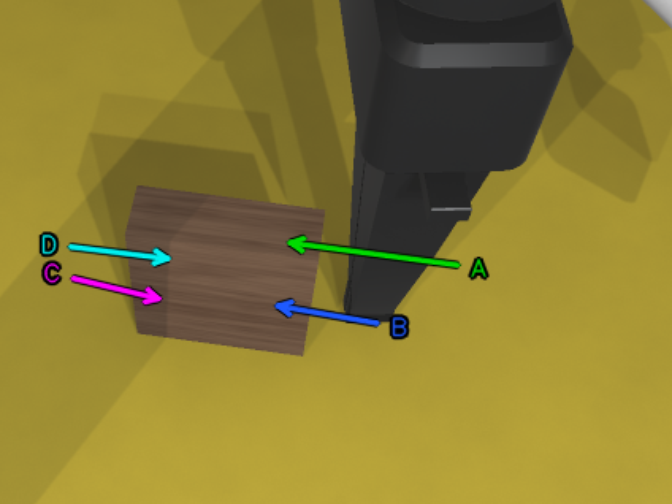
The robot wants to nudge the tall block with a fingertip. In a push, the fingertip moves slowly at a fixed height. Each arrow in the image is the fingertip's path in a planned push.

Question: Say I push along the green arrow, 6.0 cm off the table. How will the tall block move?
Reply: It slides along with almost no turn.
